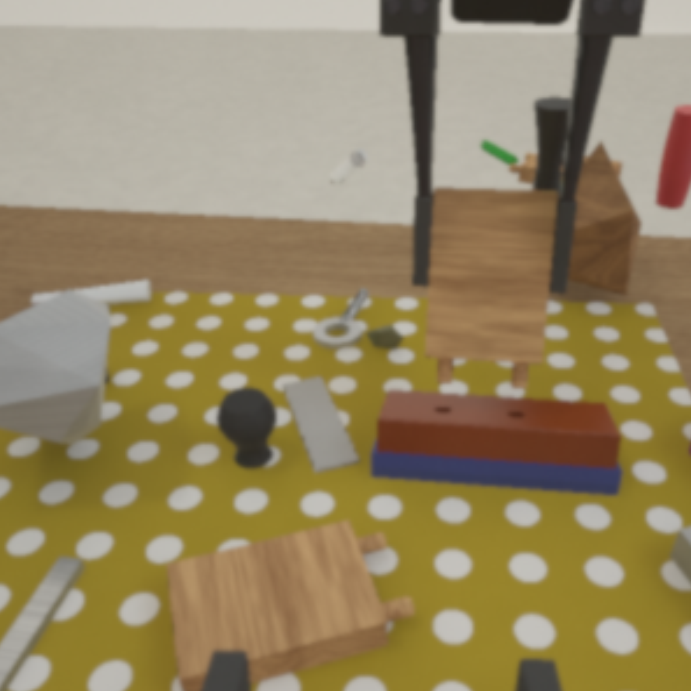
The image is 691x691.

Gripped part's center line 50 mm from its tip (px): (490,252)
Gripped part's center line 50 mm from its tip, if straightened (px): (491,254)

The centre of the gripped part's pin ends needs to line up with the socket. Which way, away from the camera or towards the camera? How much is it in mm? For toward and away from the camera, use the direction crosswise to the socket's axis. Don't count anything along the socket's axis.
Unclear from this view: somewhere between 8 mm towards and 3 mm away. A closer look or another angle would help.
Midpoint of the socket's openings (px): (479,412)

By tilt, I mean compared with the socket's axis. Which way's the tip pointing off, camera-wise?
Toward the camera.

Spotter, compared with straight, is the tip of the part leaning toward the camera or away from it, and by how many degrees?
Toward the camera, 10°
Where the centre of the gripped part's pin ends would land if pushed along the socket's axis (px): (479,412)

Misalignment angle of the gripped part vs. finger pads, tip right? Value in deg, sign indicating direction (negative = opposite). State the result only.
0
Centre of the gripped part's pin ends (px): (481,385)
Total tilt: 10 deg
